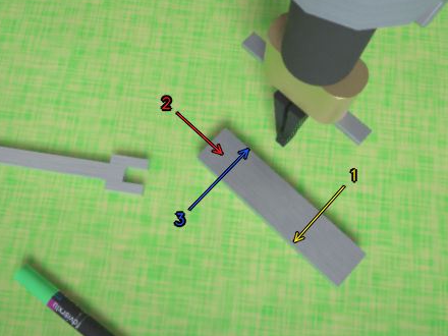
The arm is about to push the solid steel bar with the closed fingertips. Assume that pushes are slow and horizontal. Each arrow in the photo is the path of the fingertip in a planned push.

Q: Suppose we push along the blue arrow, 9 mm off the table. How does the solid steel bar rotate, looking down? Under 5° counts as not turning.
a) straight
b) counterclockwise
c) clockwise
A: c
